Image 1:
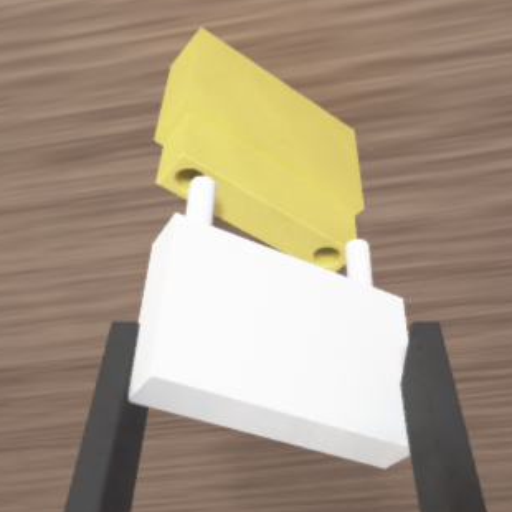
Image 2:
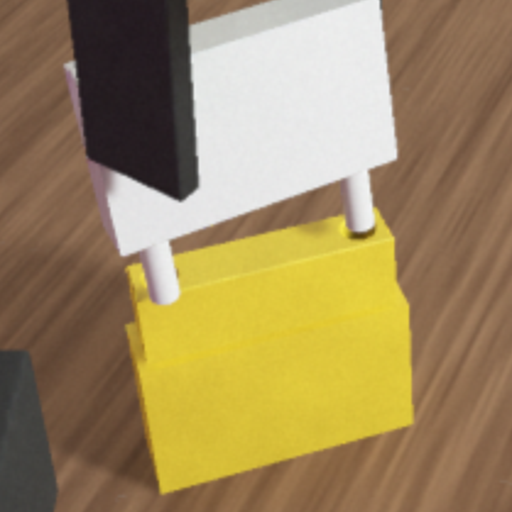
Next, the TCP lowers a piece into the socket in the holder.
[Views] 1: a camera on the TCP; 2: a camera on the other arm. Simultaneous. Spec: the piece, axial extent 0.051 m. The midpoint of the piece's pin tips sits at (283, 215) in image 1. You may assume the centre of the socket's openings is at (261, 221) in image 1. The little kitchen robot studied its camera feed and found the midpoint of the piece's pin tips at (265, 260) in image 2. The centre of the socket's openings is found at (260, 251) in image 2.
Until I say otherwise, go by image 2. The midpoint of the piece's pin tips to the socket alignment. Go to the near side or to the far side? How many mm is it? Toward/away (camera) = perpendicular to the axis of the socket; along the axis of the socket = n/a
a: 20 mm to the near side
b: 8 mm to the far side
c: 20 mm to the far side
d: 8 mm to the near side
b
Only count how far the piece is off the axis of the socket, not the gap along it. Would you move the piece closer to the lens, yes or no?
No
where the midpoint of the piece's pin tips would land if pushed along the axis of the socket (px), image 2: (266, 275)
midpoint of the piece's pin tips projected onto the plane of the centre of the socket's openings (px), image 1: (283, 204)
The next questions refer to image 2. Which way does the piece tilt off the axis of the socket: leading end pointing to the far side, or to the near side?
near side
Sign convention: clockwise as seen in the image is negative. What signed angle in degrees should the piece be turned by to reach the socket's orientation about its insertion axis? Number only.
-8
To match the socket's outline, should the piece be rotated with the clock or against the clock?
with
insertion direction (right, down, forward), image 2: [0.05, 0.83, 0.55]
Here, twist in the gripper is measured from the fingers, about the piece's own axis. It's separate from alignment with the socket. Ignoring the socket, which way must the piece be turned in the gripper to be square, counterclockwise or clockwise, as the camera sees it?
It must be turned counterclockwise in the gripper.
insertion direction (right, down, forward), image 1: [0.01, -0.68, 0.74]
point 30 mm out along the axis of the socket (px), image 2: (247, 129)
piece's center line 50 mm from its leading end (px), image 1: (280, 421)
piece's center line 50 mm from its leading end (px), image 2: (224, 34)
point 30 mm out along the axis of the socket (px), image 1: (258, 321)
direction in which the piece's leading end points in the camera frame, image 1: [0.02, -0.74, 0.68]
